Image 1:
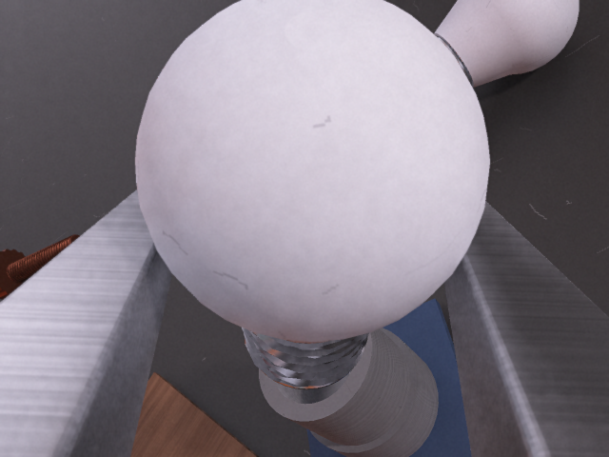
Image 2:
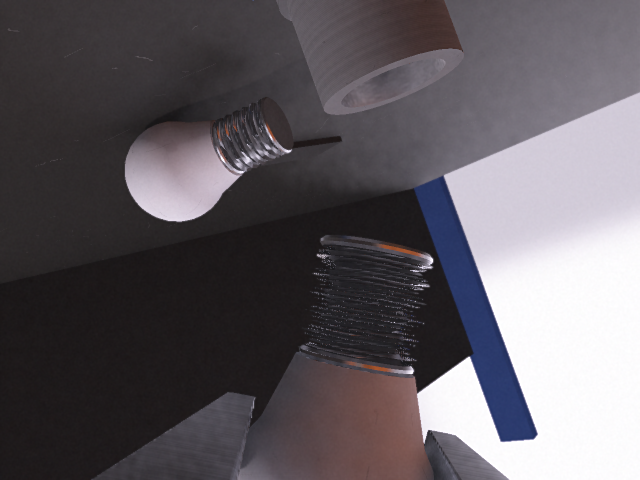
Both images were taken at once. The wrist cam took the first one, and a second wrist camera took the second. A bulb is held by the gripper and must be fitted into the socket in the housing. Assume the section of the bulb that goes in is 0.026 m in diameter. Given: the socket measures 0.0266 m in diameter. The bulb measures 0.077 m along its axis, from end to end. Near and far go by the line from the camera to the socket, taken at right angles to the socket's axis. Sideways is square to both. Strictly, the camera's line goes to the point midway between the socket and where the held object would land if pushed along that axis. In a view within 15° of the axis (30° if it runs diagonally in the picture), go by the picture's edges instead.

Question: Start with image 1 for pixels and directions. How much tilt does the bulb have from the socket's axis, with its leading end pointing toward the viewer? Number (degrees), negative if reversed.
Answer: -25
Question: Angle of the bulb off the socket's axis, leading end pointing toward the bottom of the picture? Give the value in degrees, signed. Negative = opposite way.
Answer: 18
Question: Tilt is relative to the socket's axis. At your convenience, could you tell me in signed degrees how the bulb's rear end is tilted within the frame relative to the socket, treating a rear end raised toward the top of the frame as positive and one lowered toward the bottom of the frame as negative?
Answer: +18°
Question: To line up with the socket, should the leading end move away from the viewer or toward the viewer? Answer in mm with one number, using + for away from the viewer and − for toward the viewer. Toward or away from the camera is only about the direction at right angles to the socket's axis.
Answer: 21.5
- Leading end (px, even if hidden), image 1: [306, 331]
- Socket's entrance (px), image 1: [312, 355]
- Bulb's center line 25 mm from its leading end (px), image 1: [308, 274]
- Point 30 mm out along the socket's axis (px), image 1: [251, 312]
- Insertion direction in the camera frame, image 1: [0.50, 0.49, 0.71]
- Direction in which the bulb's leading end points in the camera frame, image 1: [-0.01, 0.54, 0.84]
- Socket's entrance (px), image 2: [393, 84]
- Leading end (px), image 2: [376, 246]
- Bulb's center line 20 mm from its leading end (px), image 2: [360, 336]
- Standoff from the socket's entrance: 35.9 mm
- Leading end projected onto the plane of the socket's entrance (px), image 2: [322, 94]
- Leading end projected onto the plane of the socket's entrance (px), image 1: [377, 384]
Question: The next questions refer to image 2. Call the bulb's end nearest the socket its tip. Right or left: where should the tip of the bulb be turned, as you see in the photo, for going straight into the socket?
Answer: left
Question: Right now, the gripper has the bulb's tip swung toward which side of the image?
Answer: Right
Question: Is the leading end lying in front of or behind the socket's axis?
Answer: In front
